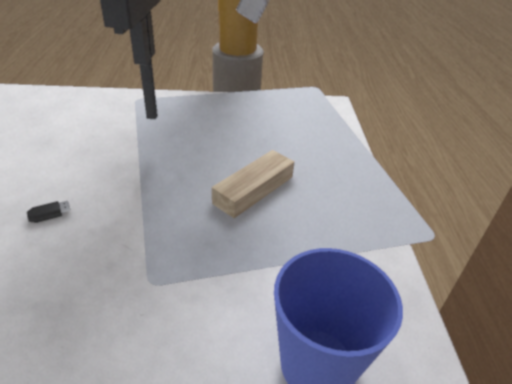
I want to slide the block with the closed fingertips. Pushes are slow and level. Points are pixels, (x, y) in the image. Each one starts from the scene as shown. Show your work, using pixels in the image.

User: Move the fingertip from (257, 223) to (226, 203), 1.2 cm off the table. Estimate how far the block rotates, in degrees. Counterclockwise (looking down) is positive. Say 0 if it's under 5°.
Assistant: Center of mass: (254, 181)
Looking along the push, its line passes 4.7 cm left of the center of mass.
Pushing on the left turns it clockwise.
Answer: -16

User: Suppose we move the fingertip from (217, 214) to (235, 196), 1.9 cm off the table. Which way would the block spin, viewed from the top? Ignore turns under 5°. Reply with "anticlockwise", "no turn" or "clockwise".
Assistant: Center of mass: (254, 181)
Looking along the push, its line passes 0.1 cm right of the center of mass.
That leaves almost no lever to turn it.
Answer: no turn

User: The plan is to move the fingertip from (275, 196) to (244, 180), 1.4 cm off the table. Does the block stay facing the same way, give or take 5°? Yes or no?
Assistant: Center of mass: (254, 181)
Looking along the push, its line passes 0.7 cm left of the center of mass.
Pushing on the left turns it clockwise.
Answer: No
